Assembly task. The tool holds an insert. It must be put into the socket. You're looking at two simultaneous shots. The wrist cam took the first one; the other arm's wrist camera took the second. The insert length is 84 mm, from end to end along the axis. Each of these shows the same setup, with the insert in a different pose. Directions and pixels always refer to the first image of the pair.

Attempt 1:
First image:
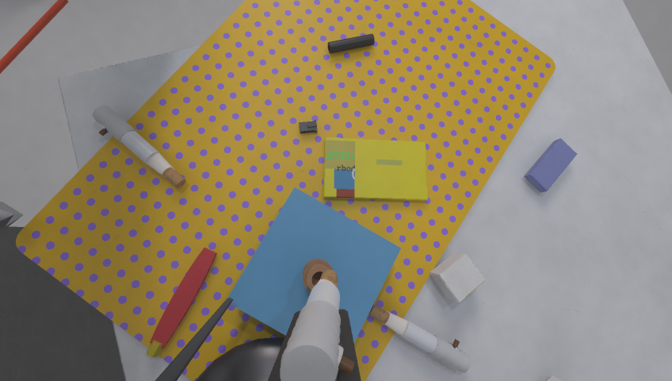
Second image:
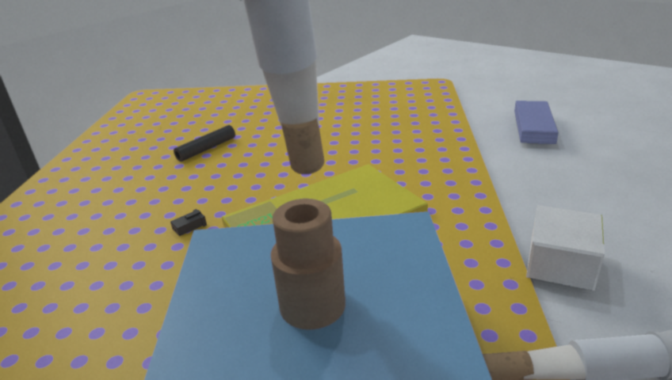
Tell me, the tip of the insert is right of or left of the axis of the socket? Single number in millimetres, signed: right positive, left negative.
4

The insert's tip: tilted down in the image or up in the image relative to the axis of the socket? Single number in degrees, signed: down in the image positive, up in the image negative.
-8

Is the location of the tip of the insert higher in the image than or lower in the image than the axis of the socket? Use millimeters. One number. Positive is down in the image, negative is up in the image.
-2

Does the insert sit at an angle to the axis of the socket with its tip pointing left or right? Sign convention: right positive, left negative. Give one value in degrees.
8
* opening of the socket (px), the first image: (319, 279)
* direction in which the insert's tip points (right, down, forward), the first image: [0.04, 0.03, 1.00]

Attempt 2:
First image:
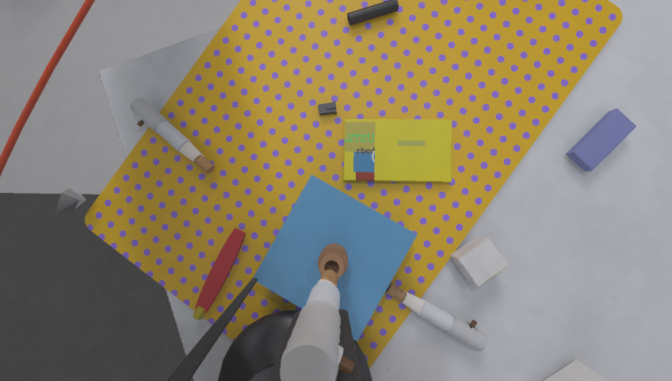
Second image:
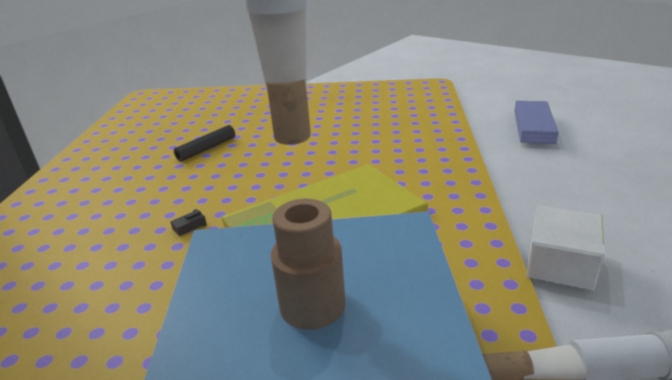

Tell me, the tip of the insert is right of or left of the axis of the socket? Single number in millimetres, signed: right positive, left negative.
0

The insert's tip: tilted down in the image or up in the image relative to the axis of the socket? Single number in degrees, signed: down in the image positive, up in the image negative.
0

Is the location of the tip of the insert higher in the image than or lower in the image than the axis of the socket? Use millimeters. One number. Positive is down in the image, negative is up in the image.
0

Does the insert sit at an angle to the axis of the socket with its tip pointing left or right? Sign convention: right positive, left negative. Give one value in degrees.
0
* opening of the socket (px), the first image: (331, 267)
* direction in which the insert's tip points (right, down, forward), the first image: [0.04, 0.03, 1.00]

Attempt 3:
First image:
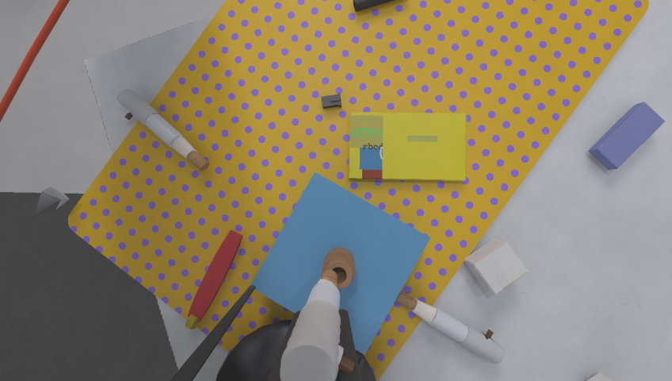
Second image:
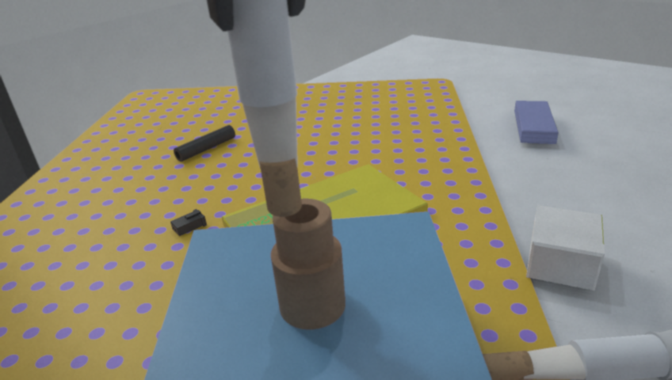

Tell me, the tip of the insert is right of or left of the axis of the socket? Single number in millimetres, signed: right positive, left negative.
-5

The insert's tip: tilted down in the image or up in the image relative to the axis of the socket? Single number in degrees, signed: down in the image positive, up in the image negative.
0

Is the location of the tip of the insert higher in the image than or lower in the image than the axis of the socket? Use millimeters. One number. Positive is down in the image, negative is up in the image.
0

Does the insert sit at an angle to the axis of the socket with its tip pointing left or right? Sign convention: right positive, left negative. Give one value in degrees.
0
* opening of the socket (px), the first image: (338, 275)
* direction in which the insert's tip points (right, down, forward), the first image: [0.04, 0.03, 1.00]

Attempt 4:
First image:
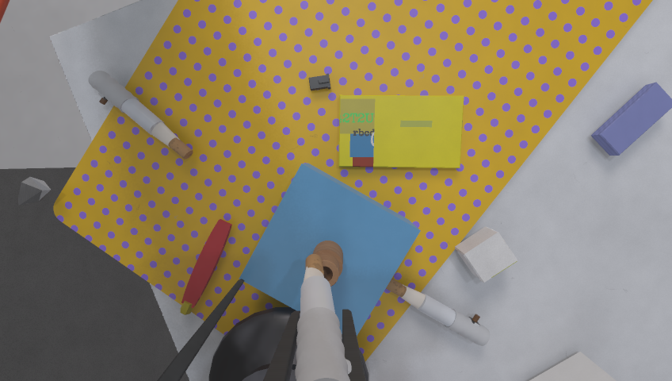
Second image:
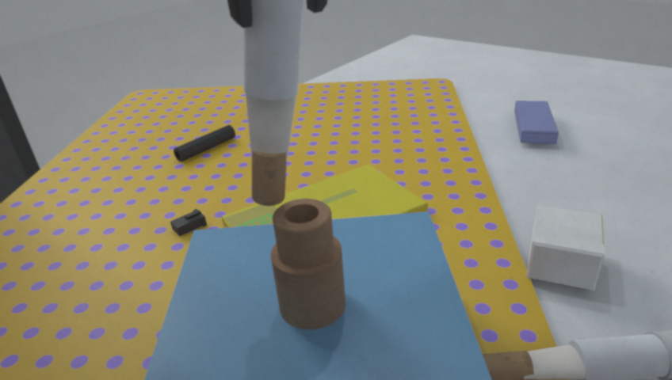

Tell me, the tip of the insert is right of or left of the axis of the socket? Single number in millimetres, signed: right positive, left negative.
-7

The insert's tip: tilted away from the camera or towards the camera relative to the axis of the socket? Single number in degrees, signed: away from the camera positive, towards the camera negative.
-2

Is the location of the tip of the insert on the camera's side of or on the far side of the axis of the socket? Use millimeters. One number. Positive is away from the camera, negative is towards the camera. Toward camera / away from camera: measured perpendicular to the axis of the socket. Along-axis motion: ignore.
-7

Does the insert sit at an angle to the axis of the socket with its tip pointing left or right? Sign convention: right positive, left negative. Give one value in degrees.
-9
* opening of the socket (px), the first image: (324, 274)
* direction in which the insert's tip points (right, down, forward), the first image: [-0.10, -0.17, 0.98]

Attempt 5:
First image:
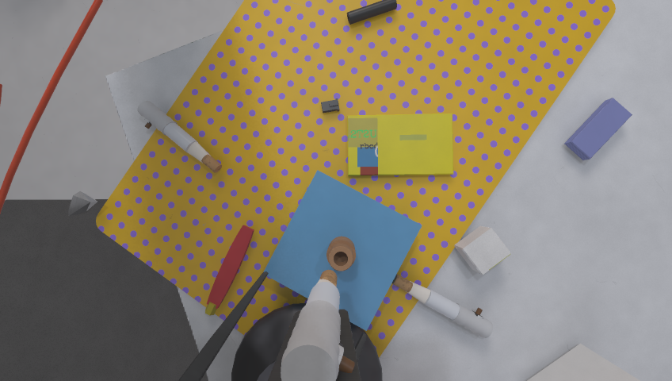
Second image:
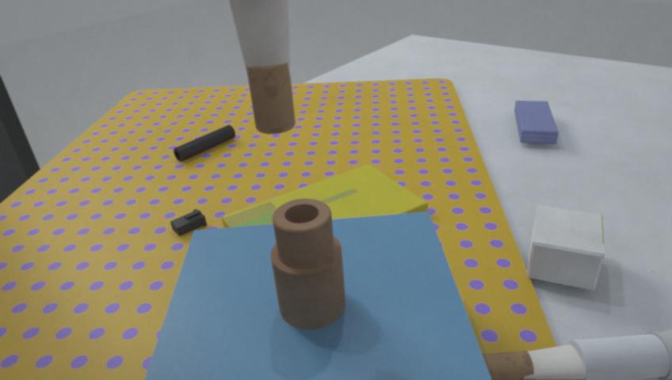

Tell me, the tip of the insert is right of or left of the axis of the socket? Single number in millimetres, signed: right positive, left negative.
-6

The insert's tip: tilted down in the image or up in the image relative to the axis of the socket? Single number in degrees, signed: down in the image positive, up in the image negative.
0

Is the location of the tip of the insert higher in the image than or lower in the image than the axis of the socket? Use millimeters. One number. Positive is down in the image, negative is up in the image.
4

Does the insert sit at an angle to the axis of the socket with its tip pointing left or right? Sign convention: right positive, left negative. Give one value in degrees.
0
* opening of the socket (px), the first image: (340, 258)
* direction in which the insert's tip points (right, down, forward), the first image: [0.03, 0.03, 1.00]
